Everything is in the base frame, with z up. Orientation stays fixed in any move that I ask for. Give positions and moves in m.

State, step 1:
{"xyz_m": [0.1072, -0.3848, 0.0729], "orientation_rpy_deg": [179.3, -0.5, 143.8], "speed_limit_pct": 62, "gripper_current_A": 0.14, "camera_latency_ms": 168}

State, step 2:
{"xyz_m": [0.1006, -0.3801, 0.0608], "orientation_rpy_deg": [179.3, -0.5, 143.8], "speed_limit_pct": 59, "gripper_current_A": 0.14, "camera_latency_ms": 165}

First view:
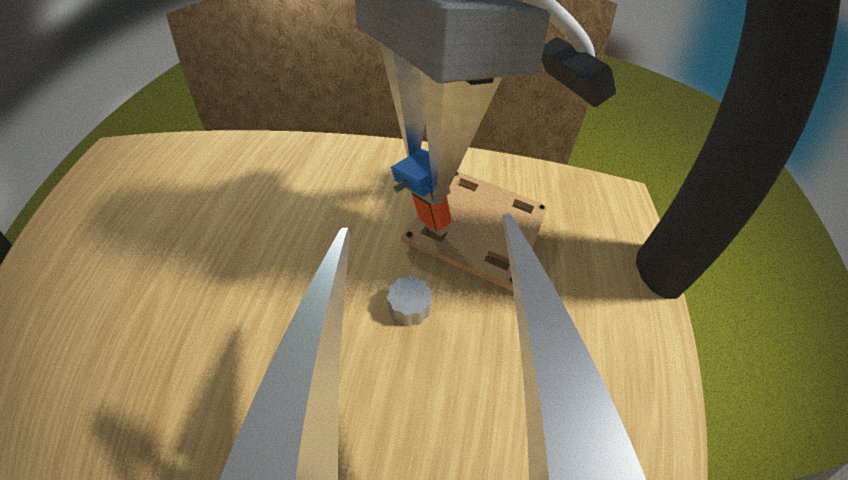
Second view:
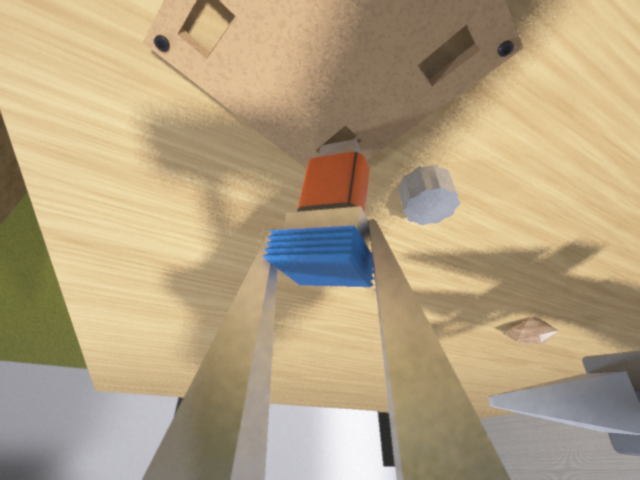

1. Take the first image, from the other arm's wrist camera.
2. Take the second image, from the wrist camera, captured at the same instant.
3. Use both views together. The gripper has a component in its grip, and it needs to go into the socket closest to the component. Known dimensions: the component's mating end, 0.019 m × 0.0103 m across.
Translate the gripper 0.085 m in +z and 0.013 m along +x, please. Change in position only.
[0.0130, 0.0000, 0.0850]
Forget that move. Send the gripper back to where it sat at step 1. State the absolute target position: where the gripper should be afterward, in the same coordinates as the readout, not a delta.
[0.1072, -0.3848, 0.0729]
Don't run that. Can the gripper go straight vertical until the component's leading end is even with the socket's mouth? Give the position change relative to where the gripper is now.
[0.0000, 0.0000, -0.0064]
